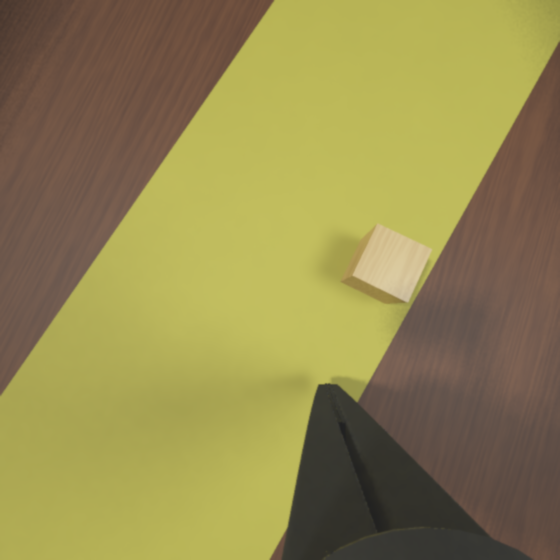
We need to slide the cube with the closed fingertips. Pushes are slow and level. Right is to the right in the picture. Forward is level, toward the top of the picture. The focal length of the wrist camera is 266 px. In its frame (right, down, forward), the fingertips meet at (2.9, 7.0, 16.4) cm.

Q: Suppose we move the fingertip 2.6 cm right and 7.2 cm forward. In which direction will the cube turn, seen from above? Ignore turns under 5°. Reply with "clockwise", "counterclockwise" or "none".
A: clockwise

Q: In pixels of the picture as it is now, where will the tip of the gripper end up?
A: (365, 276)

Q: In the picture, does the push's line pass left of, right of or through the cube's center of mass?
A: Left of it

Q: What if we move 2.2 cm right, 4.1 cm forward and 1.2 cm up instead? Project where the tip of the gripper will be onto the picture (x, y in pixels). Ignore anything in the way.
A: (367, 327)

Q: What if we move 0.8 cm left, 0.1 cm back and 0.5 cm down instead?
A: (313, 392)
